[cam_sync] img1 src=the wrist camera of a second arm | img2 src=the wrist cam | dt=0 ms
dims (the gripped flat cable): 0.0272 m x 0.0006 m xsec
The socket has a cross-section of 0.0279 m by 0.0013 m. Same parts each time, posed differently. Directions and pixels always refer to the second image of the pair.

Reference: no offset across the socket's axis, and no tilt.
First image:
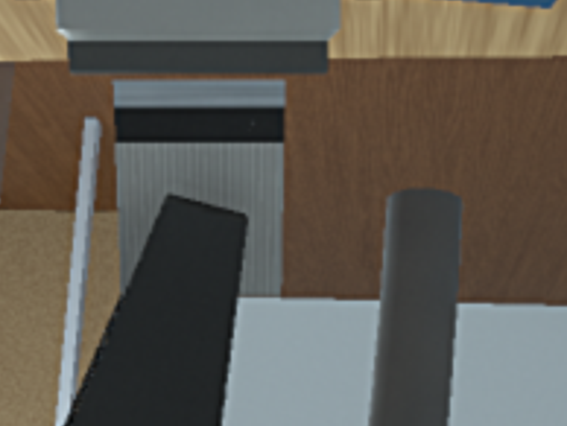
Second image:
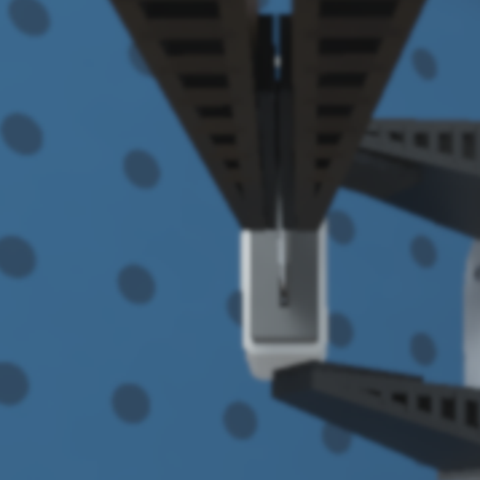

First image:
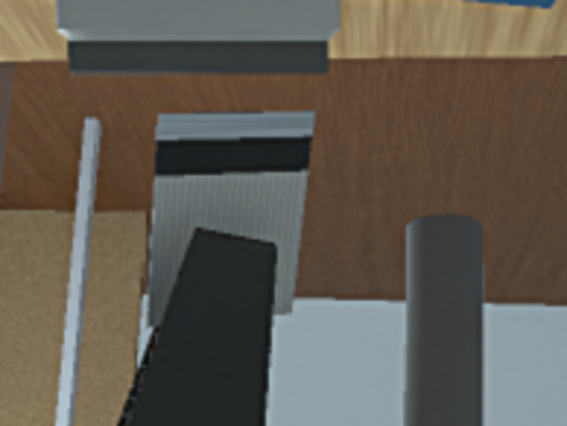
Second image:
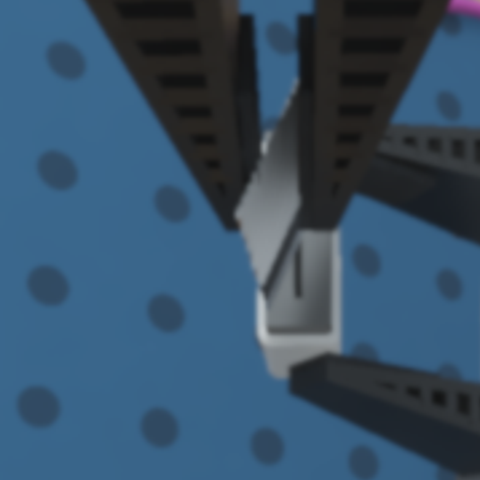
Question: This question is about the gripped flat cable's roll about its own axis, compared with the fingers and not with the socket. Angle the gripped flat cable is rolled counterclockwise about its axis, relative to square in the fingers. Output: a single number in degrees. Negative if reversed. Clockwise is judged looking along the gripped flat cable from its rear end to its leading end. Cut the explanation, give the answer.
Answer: -23

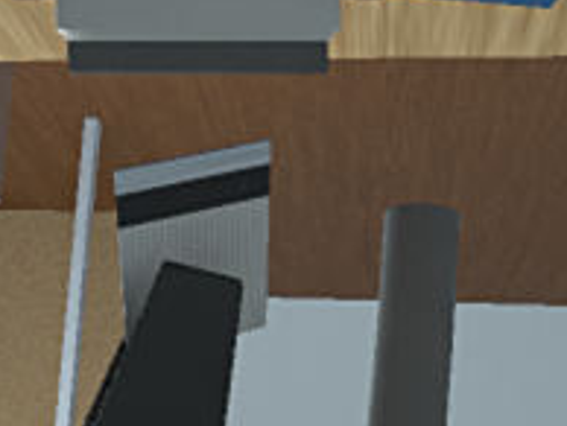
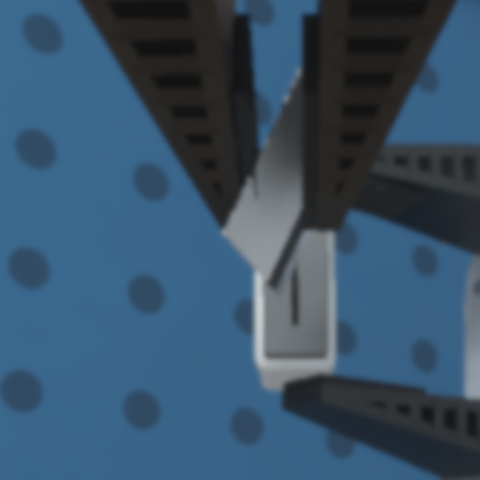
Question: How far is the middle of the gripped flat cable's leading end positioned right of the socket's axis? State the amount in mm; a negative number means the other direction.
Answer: 3.1
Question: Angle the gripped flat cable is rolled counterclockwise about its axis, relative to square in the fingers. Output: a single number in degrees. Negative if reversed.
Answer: -26

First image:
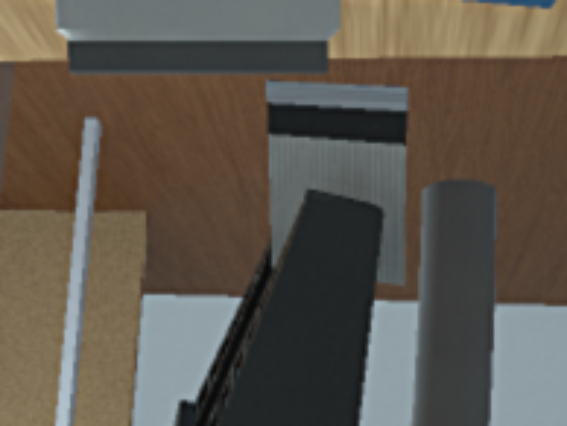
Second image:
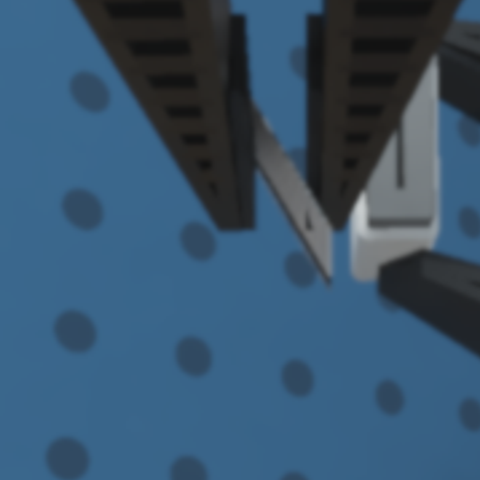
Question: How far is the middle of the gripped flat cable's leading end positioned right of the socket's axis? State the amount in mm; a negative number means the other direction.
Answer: -18.2
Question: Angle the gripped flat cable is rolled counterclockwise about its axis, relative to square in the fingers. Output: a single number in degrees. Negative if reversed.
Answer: 30

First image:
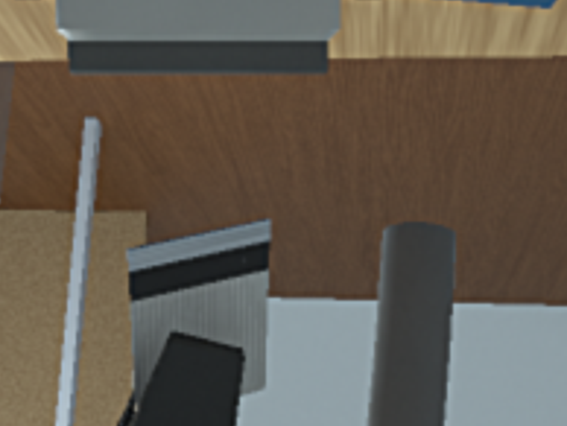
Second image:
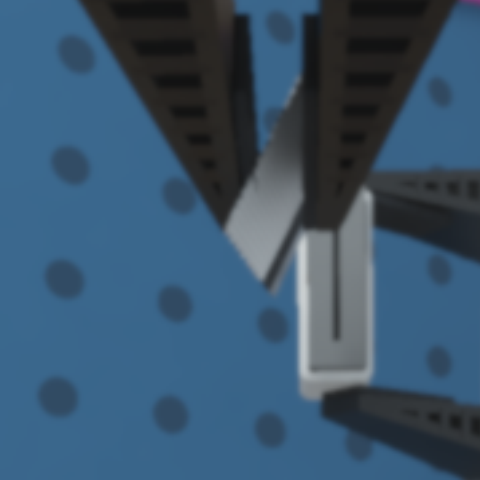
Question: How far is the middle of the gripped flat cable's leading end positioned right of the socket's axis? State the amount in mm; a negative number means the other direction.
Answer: -6.8
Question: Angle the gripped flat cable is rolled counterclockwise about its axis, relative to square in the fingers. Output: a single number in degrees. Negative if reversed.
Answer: -27

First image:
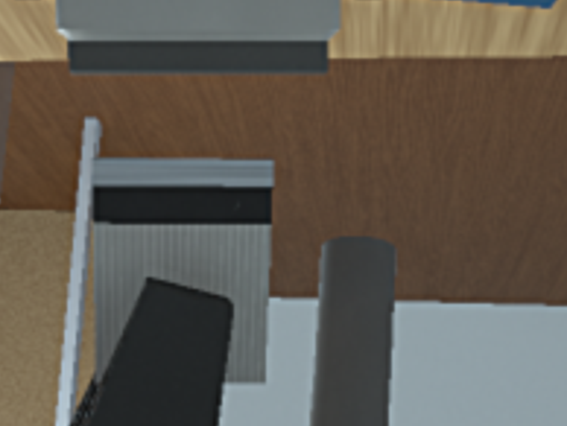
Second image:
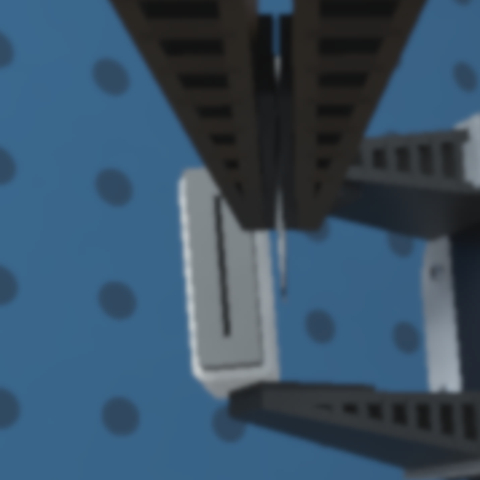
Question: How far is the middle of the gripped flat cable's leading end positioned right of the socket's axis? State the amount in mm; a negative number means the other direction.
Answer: 13.2
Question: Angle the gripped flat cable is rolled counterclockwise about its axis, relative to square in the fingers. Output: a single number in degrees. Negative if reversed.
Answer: 0
